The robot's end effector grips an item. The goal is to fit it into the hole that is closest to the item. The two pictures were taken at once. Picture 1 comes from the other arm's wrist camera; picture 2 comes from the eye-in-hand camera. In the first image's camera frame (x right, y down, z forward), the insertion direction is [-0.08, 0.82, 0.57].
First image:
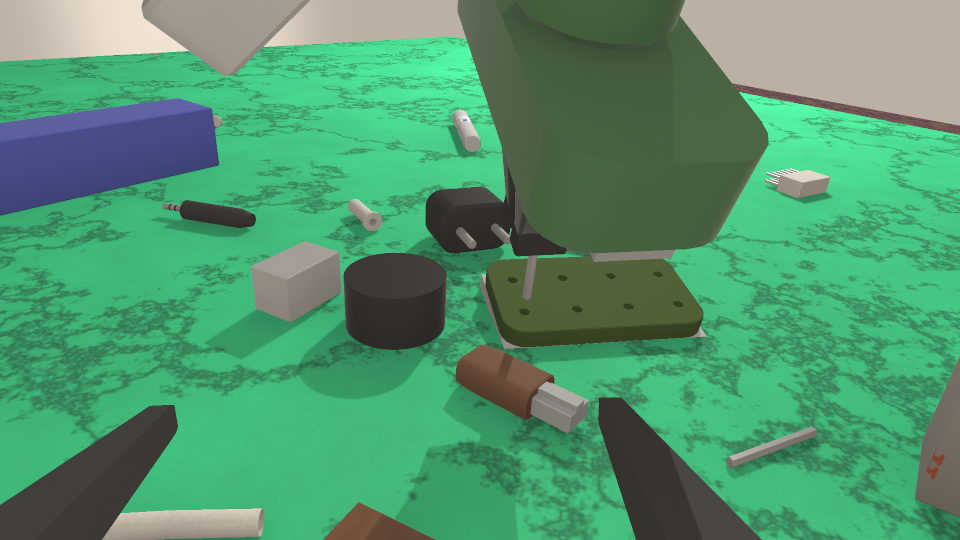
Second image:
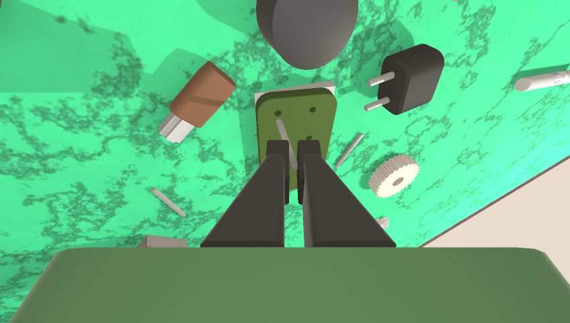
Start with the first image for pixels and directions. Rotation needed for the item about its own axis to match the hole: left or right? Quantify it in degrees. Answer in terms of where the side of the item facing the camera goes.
Hard to tell from this view: probably between 31° left and 9° right. I'd look again from closer, or from another side.
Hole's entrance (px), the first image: [524, 311]
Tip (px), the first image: [526, 297]
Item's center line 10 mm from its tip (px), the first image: [529, 276]
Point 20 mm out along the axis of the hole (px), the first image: [530, 271]
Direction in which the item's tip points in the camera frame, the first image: [-0.08, 0.82, 0.57]
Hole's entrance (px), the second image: [277, 113]
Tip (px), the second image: [278, 121]
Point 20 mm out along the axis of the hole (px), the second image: [285, 133]
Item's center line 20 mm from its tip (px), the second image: [286, 143]
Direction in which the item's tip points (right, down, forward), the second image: [-0.22, -0.69, 0.69]
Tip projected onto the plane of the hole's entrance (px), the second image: [276, 113]
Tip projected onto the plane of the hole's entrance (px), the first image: [524, 313]
